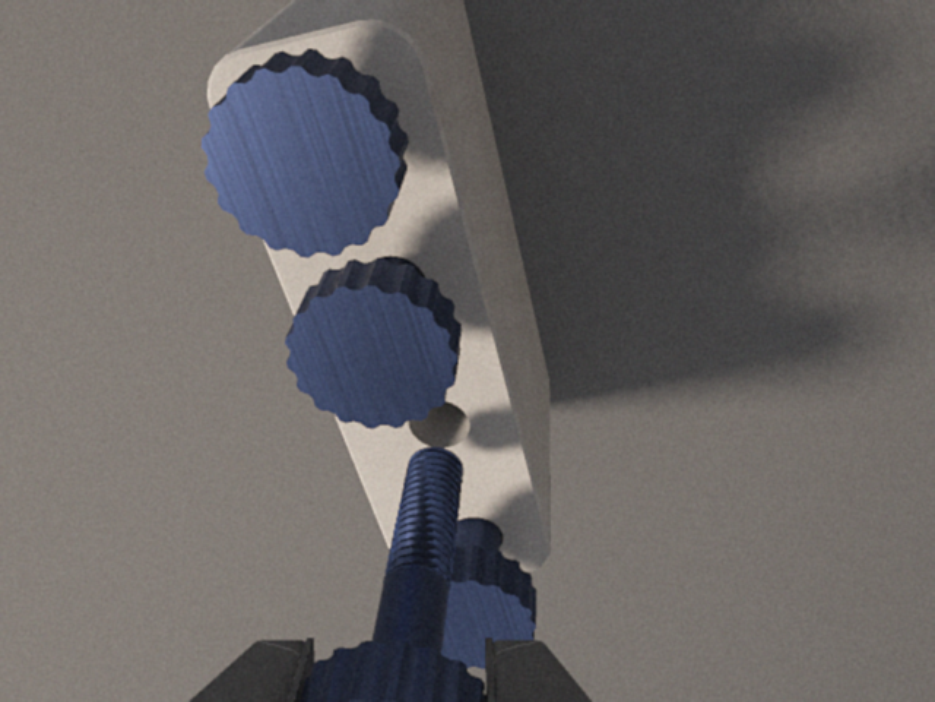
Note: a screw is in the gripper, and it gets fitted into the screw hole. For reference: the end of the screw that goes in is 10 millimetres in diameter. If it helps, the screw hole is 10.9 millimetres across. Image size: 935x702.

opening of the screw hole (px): [438, 424]
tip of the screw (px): [435, 466]
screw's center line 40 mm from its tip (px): [402, 672]
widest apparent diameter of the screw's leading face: 56 px
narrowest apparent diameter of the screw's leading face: 42 px
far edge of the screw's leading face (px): [432, 487]
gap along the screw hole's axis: 7.9 mm
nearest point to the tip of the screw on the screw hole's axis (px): [433, 453]
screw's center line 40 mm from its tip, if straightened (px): [402, 672]
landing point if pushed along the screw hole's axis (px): [440, 437]

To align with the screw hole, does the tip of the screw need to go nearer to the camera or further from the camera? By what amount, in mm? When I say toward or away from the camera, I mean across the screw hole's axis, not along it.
nearer, 2.8 mm

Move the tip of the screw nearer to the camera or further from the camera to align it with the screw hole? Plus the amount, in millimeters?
nearer, 2.8 mm

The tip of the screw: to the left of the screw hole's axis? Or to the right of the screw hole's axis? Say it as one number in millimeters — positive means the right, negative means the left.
0.7
